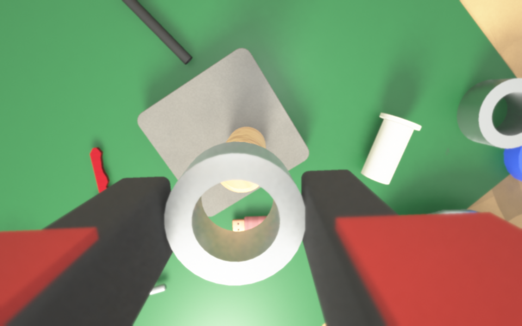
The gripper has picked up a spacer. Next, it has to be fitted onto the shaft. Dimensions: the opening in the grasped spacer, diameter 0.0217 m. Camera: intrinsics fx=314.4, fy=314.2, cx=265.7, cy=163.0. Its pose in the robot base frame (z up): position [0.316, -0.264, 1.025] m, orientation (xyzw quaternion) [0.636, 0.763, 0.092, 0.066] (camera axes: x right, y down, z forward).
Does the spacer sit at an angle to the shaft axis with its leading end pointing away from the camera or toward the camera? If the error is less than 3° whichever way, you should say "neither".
neither
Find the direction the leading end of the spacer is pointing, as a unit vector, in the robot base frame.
[0.01, -0.05, -1.00]
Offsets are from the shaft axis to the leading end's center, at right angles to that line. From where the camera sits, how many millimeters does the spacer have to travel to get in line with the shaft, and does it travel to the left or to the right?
1.3 mm, to the left
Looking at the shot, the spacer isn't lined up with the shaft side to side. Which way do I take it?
Left
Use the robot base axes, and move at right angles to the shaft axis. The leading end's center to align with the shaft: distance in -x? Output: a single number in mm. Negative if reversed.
3.8
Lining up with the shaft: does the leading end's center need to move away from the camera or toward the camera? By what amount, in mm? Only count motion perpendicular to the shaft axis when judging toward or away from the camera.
toward, 3.7 mm
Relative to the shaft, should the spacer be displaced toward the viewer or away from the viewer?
Toward the viewer
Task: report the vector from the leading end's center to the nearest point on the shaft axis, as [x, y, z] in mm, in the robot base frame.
[-3.8, -1.1, 0.0]
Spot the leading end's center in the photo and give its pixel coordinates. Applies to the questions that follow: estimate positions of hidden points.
(237, 197)
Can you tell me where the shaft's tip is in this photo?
(240, 168)
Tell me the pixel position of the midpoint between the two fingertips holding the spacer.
(237, 210)
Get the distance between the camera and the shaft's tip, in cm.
11.5 cm
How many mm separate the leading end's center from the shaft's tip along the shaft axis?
Unclear when looking along the axis: roughly 16 to 28 mm. A look from the side would settle it.
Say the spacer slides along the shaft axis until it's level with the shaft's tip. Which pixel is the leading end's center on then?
(241, 178)
